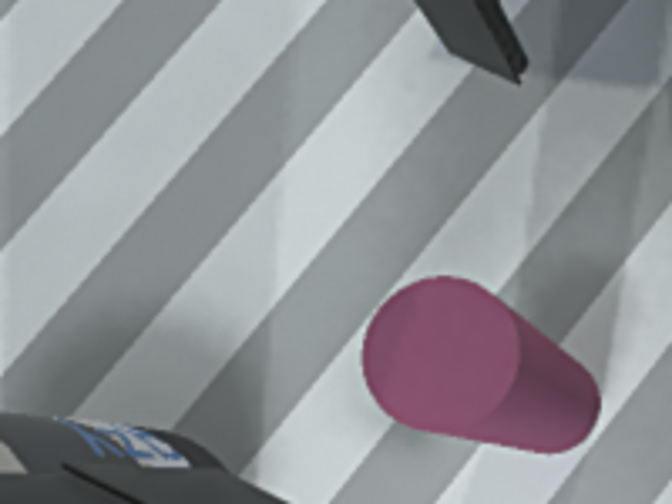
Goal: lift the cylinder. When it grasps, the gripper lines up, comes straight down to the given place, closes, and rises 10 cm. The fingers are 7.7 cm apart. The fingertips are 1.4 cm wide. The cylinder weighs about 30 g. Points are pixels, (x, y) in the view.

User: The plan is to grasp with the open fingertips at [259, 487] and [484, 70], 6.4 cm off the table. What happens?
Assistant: The fingers miss it, and close on air.
